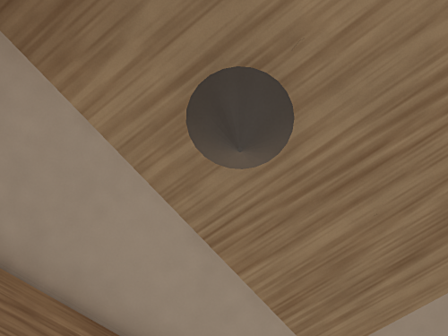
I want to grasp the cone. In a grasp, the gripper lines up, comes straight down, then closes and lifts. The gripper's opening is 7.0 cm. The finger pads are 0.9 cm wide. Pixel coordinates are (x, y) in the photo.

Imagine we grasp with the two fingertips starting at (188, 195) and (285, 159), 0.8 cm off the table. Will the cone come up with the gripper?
No
